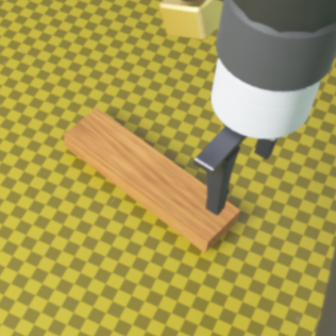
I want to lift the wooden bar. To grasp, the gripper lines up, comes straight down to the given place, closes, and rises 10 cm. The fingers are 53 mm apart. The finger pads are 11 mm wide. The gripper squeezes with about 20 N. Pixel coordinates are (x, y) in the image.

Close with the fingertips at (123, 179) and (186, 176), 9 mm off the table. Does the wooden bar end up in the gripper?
No.
